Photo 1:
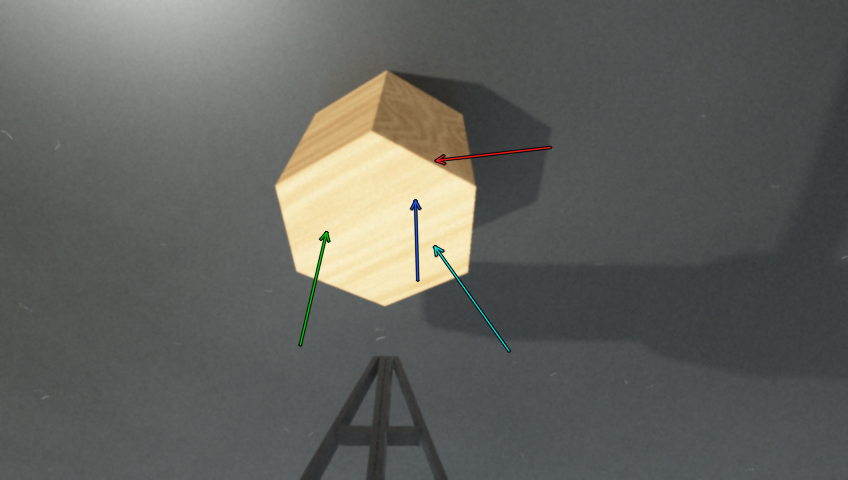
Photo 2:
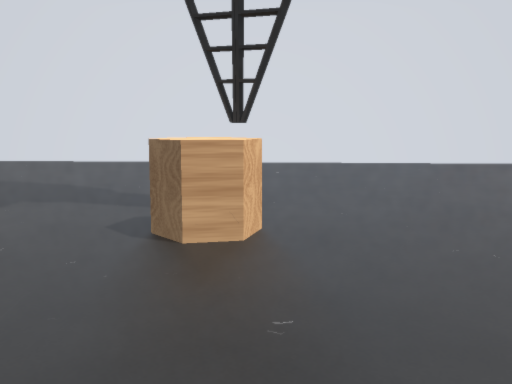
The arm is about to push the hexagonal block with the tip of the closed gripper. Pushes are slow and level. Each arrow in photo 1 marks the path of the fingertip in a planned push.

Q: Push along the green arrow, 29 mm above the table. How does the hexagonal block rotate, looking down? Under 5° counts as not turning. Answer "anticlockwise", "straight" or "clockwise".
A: clockwise
